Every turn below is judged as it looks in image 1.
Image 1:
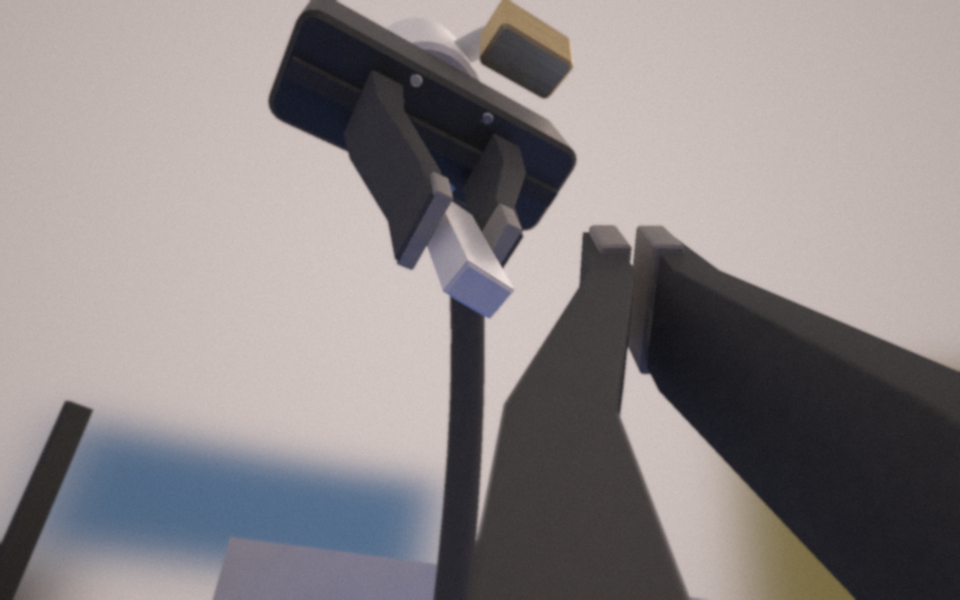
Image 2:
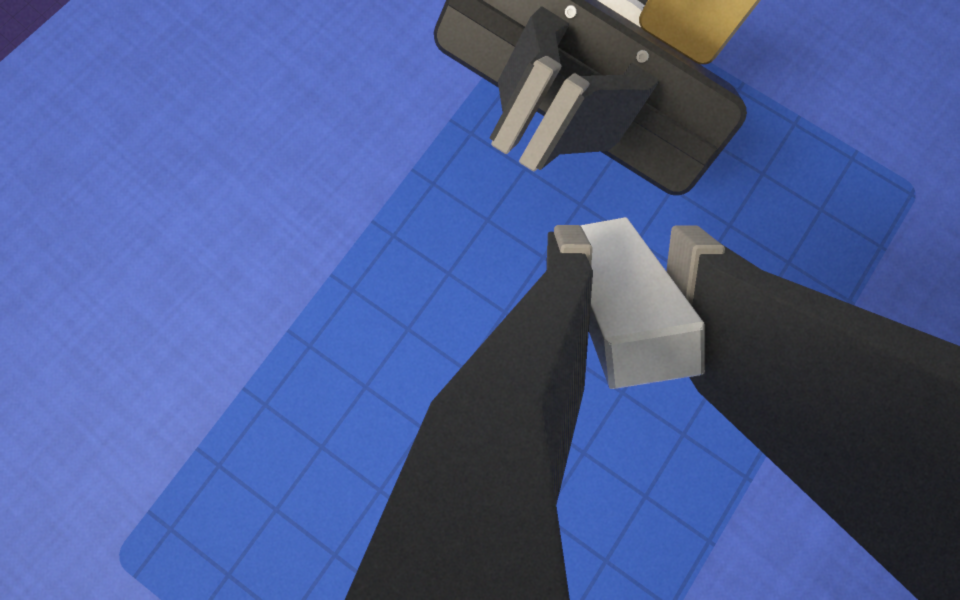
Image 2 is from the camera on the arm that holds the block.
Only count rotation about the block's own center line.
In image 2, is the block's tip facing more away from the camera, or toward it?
Away
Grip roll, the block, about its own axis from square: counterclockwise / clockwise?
Clockwise
